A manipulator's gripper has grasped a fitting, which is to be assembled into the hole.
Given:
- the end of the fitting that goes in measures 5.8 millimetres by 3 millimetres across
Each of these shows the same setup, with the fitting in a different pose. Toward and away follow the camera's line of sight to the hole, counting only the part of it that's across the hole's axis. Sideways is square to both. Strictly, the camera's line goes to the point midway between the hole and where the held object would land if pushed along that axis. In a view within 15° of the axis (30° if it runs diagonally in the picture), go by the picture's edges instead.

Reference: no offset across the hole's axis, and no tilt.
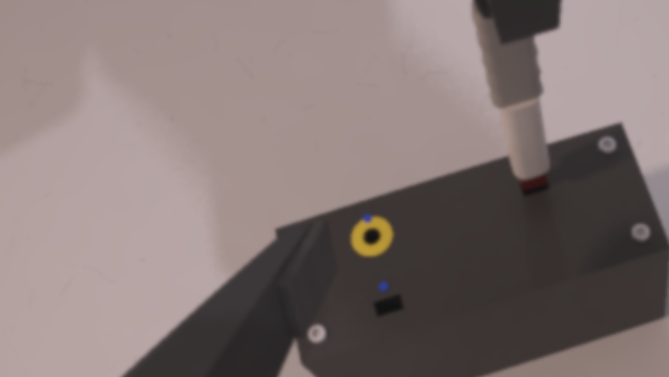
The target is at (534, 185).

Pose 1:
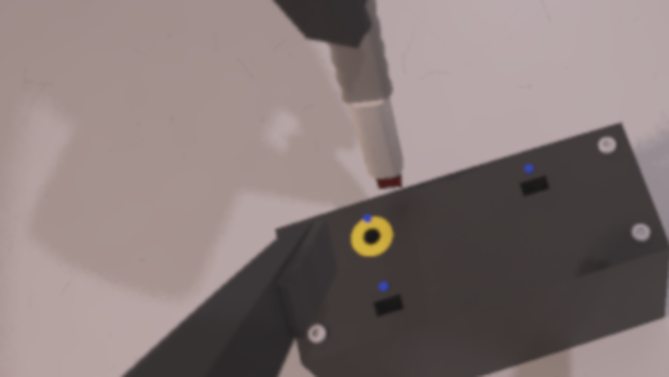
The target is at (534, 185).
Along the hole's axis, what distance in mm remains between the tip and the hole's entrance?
4.1 mm

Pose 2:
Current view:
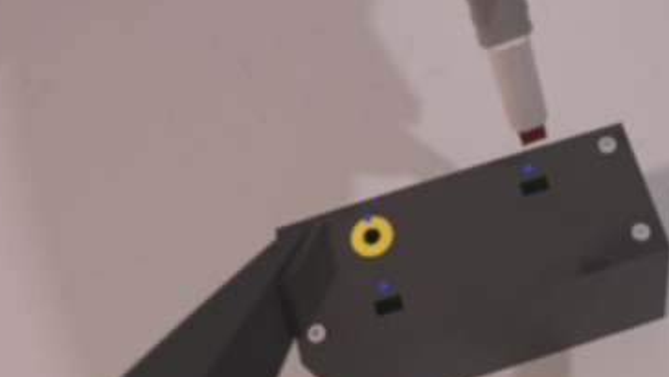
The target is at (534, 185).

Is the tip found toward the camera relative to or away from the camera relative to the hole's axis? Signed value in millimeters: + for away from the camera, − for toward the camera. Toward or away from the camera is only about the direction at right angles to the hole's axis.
2.3

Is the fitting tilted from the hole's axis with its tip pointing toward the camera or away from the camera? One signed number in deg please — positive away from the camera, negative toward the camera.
-1

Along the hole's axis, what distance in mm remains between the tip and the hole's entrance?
18.0 mm

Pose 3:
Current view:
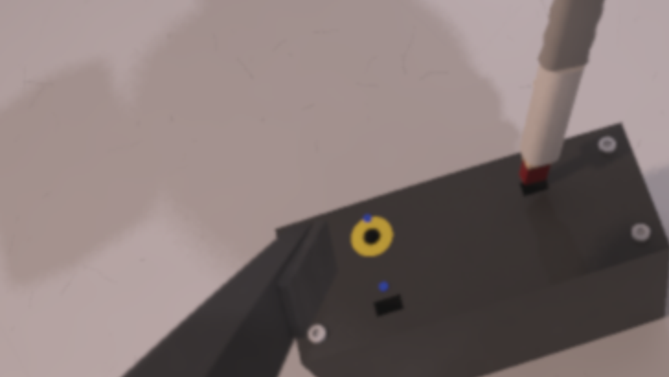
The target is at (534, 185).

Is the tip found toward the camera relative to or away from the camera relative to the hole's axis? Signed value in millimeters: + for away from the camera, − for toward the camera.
0.1

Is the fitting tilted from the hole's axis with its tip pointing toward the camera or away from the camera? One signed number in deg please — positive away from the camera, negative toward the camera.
-9

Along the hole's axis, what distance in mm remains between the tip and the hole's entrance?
4.1 mm

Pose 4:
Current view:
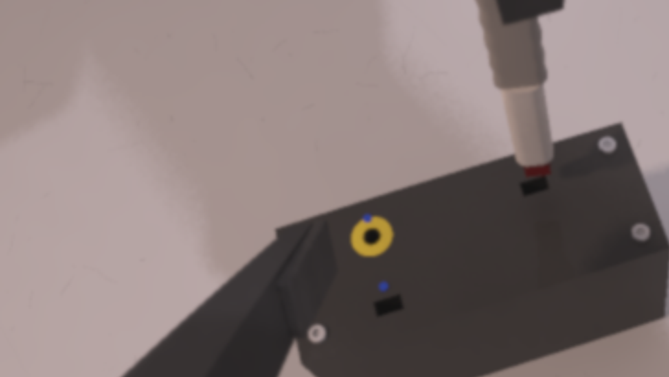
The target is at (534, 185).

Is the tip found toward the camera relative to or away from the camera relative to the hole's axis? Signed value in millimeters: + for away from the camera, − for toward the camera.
-0.5

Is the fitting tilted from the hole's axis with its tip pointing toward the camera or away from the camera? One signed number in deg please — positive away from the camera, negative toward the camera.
0

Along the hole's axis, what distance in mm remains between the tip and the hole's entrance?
7.9 mm

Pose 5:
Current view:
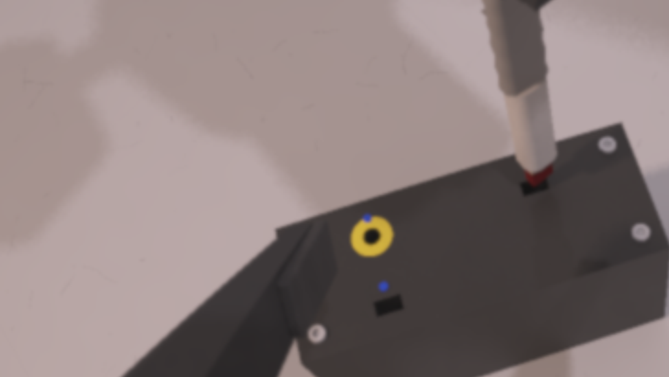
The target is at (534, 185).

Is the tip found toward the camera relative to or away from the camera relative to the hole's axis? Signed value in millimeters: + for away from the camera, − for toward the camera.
0.3

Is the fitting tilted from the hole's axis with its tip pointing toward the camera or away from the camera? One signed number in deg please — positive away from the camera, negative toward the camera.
-3

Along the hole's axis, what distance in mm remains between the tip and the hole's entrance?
3.9 mm

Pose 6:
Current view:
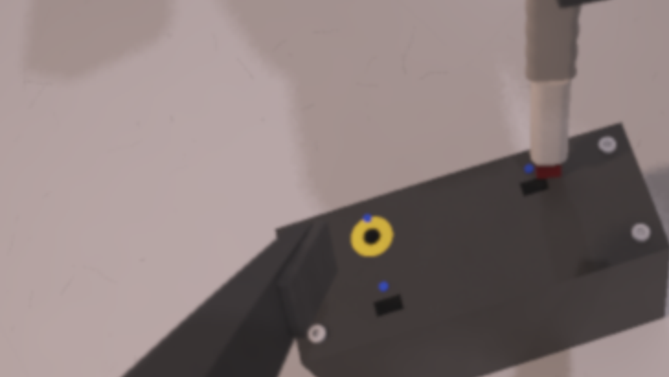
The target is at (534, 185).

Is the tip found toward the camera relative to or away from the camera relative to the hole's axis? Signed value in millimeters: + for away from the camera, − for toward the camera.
2.5

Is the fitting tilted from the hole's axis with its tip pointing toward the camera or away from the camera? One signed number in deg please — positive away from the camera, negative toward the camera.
-4

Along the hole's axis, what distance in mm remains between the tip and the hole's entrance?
0.5 mm

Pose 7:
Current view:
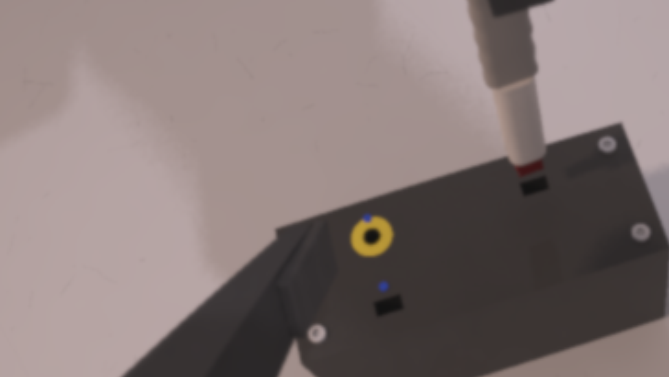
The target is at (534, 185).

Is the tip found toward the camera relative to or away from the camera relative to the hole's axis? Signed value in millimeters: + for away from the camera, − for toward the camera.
-1.2

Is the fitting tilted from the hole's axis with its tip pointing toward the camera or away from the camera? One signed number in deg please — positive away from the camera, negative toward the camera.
0

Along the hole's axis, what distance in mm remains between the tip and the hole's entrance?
11.0 mm
